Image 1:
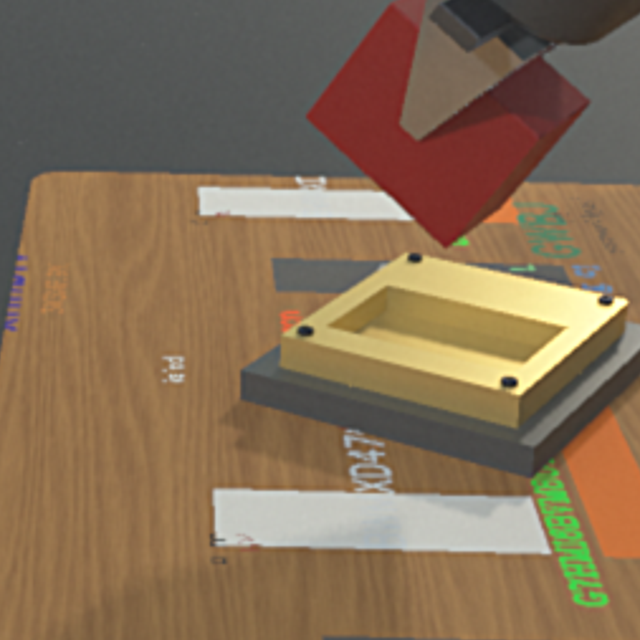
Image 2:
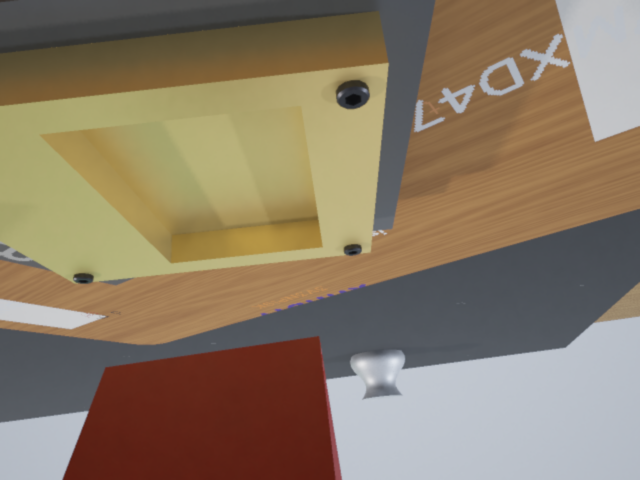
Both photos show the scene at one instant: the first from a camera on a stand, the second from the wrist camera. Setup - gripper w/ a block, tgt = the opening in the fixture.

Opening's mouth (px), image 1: (447, 326)
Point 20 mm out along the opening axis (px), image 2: (219, 290)
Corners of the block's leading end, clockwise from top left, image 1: (306, 119), (364, 86), (497, 209), (444, 248)
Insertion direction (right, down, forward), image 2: [-0.09, -0.92, 0.38]
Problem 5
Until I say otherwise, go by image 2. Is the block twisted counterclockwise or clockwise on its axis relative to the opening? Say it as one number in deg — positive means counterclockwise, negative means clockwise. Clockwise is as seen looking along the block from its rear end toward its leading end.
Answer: 0
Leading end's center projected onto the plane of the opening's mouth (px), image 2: (239, 236)
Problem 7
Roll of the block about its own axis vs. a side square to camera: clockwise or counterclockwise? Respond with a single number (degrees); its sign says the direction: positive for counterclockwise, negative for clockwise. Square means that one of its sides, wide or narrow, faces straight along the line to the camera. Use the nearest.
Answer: +13
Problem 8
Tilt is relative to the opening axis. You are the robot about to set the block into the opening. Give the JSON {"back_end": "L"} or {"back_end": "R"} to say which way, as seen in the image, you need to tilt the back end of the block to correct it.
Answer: {"back_end": "R"}
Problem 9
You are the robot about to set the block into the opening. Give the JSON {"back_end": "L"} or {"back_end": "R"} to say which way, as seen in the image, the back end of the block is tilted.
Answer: {"back_end": "L"}
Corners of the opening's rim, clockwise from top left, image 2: (38, 134), (301, 105), (322, 247), (171, 263)
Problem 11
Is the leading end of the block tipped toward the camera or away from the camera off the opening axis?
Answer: Away
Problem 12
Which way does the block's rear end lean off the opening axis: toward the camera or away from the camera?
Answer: Toward
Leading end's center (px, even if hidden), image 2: (244, 443)
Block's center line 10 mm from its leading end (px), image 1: (420, 142)
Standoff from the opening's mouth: 50 mm
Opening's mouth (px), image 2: (218, 205)
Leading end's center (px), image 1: (403, 164)
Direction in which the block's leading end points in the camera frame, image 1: [-0.47, 0.69, 0.55]
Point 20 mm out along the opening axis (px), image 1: (451, 266)
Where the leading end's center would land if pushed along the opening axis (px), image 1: (394, 315)
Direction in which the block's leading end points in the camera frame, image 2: [-0.09, -0.54, 0.84]
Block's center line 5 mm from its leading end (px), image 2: (243, 464)
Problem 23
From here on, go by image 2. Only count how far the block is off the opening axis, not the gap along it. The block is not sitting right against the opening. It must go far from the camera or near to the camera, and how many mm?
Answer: Near to the camera, by 17 mm.
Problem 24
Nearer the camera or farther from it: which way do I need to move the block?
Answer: Nearer the camera.
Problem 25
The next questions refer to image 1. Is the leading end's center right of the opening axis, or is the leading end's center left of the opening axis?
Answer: Left
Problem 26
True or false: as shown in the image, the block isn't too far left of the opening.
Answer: False
